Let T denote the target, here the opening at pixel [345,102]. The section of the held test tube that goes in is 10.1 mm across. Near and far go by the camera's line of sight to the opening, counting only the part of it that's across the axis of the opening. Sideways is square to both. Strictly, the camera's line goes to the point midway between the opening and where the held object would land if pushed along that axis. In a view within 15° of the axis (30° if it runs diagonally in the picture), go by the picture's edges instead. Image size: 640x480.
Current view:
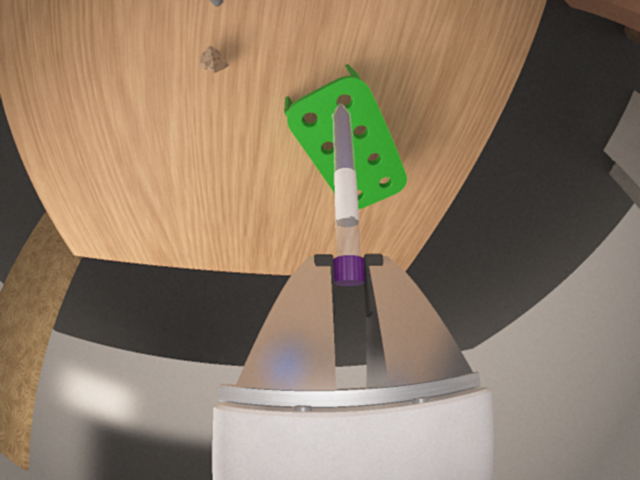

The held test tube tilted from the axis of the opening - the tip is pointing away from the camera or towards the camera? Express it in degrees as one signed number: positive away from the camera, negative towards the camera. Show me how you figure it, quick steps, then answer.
Tip at (340,105)
50 mm back along its center line: (345,172)
If it were straight, that would be at (358,143)
The difference has a component of 25.6 px away from the camera
At about 1.85 px/mm, that's 25.6 / 1.85 = 13.8 mm
Its rear end leans asin(13.8 / 50) = 16° that way, so its tip points towards the camera
Answer: -16
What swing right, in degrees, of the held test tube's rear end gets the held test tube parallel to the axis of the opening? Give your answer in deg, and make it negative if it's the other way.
+14
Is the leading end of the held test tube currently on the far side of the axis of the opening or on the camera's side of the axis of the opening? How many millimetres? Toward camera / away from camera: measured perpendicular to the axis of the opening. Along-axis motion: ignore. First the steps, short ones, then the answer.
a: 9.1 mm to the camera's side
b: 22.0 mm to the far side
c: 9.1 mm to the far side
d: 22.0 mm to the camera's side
Tip at (340,105), opening at (345,102)
Gap along the axis ≈ 25.2 mm
Pushed straight in, it lands at (334,93)
Its miss has a component of 12.3 px towards the camera
Scale that way ≈ 1.35 px/mm
Offset = 12.3 / 1.35 = 9.1 mm
Answer: a
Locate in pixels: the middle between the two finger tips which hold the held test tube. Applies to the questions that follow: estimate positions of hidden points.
(347,258)
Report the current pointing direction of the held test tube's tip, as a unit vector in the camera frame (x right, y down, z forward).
[0.02, -0.93, 0.36]
